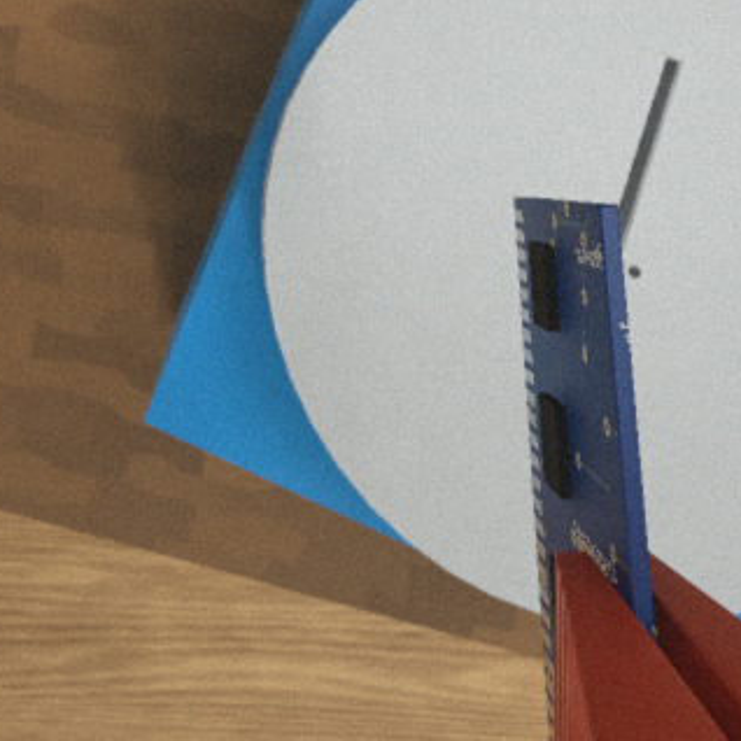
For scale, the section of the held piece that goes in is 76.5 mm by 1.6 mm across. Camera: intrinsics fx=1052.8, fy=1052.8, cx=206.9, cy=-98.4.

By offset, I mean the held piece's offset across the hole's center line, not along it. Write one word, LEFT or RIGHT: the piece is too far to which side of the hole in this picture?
LEFT
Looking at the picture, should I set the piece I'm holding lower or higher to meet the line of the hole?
higher
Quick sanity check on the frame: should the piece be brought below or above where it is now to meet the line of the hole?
Above
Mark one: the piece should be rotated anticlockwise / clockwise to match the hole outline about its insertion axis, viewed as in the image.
clockwise
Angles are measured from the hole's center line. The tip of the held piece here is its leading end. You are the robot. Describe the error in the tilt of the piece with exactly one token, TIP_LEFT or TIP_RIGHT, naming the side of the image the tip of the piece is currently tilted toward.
TIP_RIGHT
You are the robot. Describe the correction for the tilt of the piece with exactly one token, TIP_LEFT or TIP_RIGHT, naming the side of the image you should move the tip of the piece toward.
TIP_LEFT
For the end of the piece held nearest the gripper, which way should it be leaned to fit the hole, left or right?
right
